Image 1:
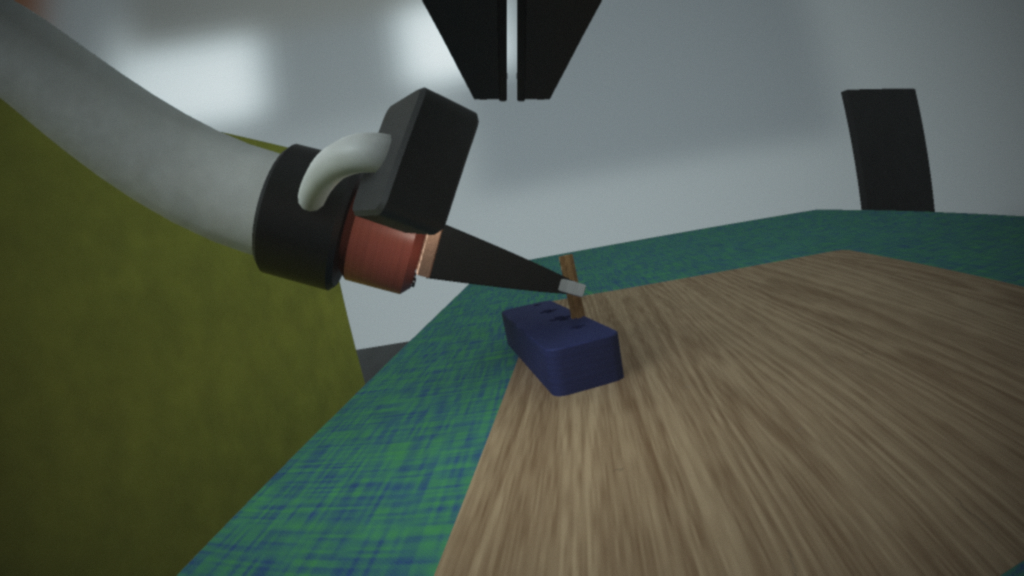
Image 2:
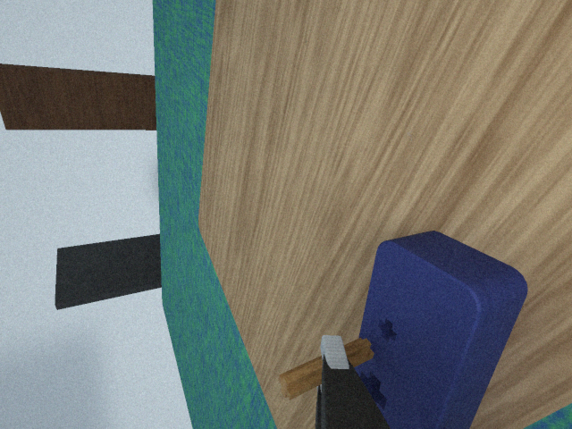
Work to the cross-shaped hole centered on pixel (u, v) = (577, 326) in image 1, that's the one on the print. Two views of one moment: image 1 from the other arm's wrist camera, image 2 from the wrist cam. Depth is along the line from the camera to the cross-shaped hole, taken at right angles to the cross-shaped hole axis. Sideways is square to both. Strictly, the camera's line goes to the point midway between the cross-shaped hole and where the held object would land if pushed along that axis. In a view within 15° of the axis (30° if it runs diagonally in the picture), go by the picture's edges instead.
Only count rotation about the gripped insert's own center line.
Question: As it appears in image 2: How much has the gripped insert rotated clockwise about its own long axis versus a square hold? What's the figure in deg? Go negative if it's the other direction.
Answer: 8
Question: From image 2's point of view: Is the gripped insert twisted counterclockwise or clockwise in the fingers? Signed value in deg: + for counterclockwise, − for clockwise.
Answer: -8
